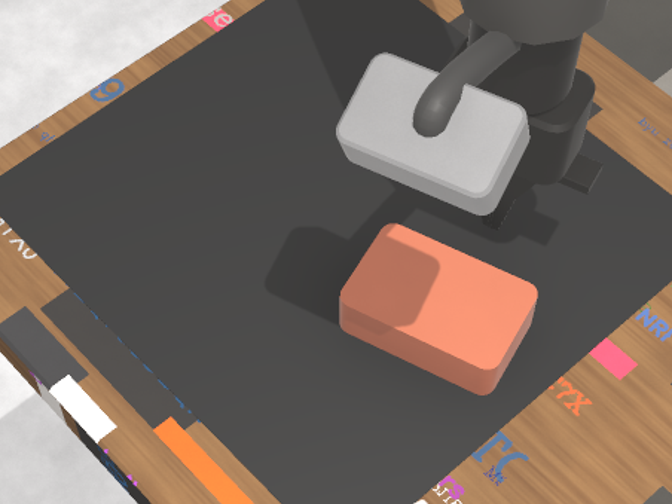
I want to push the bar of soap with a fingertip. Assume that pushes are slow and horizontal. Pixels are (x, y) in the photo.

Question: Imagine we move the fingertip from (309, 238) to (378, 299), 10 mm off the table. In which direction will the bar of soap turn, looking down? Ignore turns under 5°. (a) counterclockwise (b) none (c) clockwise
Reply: a
